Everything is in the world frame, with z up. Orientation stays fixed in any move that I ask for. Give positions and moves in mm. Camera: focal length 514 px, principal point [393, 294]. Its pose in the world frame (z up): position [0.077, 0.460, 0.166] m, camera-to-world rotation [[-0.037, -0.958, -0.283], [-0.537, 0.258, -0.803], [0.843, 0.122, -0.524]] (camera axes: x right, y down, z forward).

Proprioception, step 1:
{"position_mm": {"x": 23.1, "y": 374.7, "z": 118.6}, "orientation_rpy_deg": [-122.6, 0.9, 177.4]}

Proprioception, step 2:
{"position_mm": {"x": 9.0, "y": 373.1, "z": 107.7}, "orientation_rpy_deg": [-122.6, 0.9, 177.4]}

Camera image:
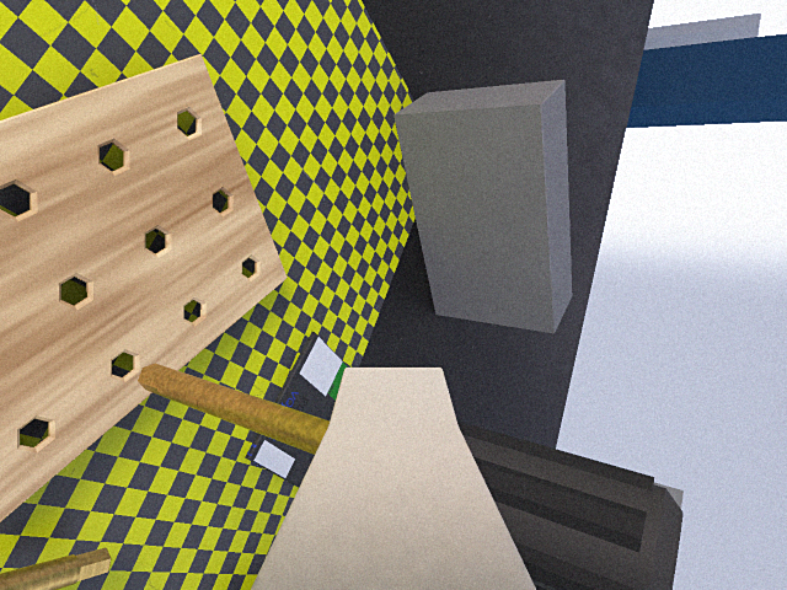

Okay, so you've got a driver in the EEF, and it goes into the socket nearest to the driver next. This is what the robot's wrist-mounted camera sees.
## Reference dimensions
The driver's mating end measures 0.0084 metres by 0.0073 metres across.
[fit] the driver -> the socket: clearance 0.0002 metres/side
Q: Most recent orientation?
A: [-122.6, 0.9, 177.4]

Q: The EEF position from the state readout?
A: {"x": 9.0, "y": 373.1, "z": 107.7}

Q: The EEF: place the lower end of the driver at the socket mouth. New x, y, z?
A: {"x": 10.0, "y": 373.4, "z": 95.5}

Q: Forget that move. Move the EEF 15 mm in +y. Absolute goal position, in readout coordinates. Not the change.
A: {"x": 9.0, "y": 388.1, "z": 107.7}
